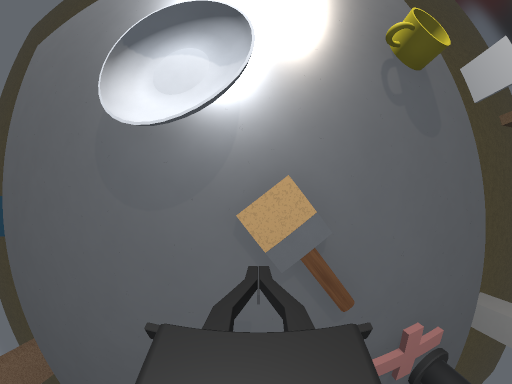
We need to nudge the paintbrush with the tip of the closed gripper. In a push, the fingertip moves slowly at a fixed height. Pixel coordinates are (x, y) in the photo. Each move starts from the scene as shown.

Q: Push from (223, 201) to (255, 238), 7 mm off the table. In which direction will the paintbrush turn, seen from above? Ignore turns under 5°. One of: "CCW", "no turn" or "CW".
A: CCW

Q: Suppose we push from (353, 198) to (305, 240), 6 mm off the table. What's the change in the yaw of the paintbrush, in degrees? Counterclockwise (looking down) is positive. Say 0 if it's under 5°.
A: 0

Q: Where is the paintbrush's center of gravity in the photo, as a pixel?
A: (300, 244)

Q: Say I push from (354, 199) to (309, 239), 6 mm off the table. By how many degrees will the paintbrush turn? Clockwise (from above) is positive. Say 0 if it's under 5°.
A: 0

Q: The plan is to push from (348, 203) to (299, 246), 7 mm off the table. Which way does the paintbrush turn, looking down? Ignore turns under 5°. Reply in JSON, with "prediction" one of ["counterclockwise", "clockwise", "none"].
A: {"prediction": "none"}

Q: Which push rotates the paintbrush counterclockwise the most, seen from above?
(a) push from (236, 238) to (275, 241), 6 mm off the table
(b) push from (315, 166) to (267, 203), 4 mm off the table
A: (b)
